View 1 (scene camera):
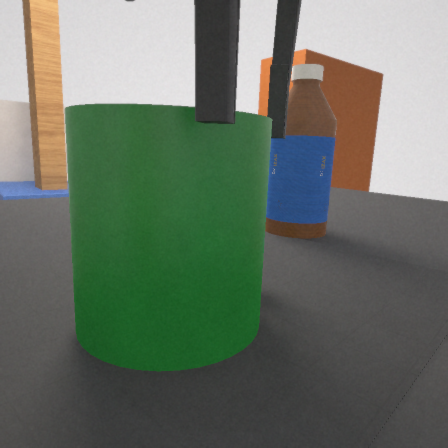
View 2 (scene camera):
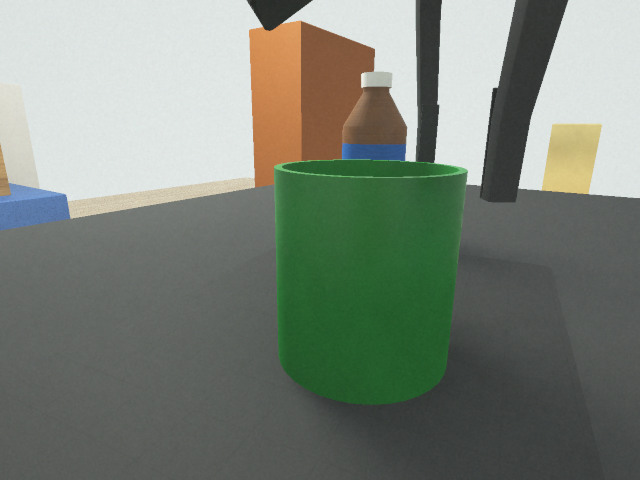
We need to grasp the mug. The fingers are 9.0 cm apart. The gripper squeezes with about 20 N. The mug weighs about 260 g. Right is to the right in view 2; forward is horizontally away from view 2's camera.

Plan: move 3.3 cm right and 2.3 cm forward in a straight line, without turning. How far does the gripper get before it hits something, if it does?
All the way
